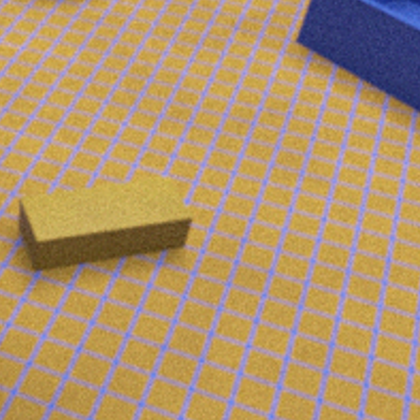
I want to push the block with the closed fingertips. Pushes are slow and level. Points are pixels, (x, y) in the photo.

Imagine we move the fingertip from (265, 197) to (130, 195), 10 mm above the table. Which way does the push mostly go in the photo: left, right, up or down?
left

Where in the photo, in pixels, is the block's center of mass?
(102, 222)

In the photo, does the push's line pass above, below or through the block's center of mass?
Above it

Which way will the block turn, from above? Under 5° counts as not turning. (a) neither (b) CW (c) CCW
c
